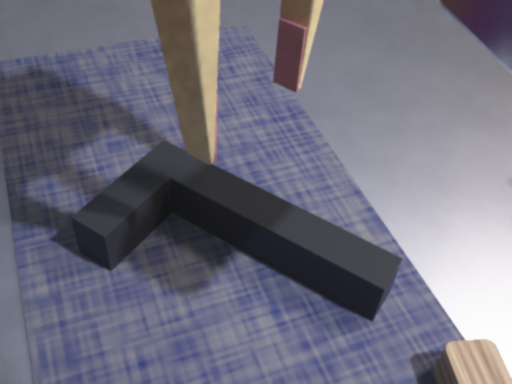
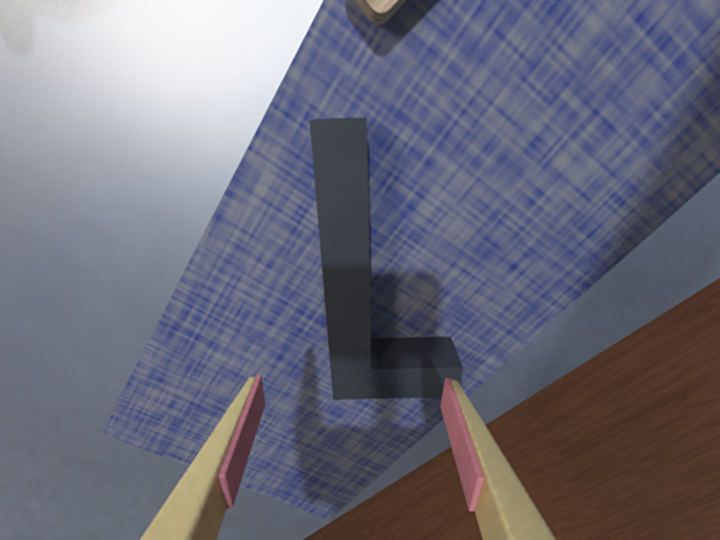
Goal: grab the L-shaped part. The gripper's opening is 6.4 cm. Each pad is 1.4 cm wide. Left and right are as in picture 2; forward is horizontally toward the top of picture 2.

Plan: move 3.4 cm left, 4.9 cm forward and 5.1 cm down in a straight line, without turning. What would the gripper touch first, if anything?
Nothing
